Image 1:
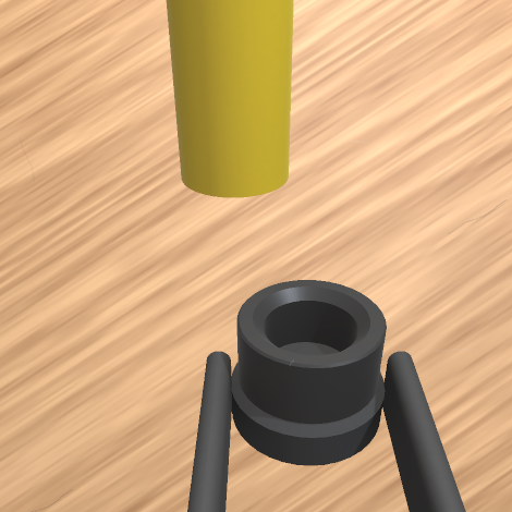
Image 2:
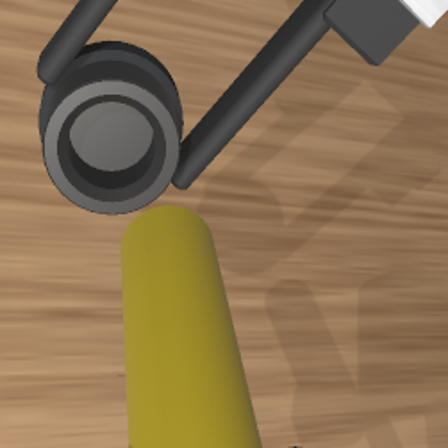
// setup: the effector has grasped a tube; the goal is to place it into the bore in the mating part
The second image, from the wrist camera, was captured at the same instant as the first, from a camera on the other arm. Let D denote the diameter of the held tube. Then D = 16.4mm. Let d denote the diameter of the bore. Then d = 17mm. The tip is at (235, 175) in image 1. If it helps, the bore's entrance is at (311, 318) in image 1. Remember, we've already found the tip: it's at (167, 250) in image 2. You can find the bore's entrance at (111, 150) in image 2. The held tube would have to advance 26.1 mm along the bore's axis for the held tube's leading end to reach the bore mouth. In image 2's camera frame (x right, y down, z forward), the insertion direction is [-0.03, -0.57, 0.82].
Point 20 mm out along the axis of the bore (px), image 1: (317, 214)
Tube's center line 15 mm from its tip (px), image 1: (232, 71)
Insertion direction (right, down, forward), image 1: [0.00, 0.80, 0.59]
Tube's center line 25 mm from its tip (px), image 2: (176, 318)
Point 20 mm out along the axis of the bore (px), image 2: (112, 188)
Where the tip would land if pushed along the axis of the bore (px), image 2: (159, 194)
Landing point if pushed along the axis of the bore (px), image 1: (239, 314)

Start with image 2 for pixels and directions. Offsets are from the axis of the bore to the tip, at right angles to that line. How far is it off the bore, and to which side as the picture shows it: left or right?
8.6 mm to the right

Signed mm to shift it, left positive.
8.6 mm

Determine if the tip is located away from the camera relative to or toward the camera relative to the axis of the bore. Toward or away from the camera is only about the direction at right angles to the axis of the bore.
Away

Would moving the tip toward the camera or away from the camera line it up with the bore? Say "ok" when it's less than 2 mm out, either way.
Toward

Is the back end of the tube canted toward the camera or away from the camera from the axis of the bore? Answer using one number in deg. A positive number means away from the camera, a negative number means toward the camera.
0
